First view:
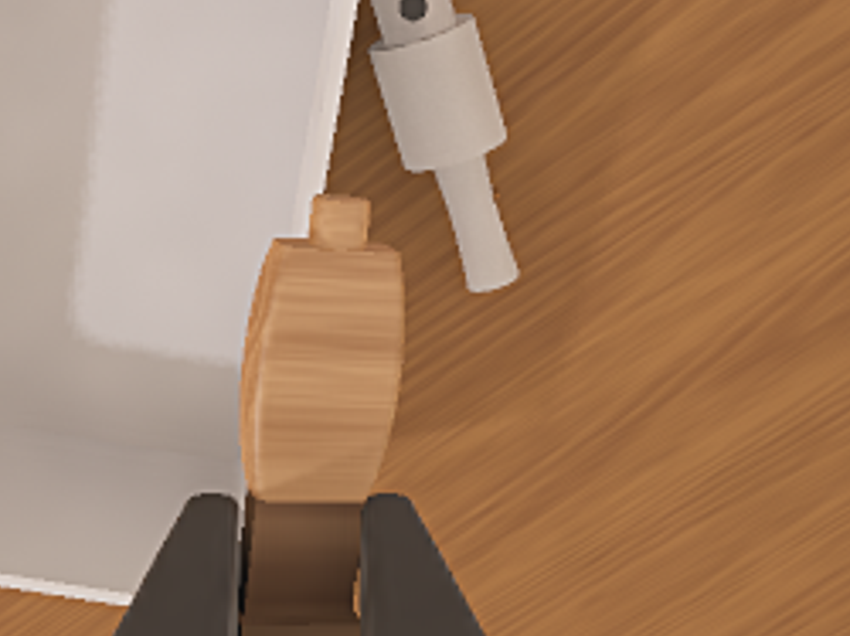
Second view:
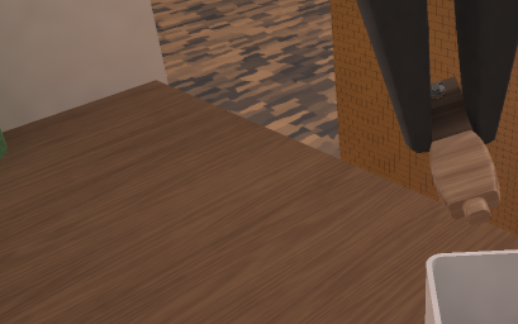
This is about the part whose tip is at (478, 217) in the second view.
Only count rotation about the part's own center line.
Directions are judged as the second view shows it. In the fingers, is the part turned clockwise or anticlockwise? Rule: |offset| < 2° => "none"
Anticlockwise
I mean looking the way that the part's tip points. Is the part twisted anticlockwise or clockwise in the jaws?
Clockwise
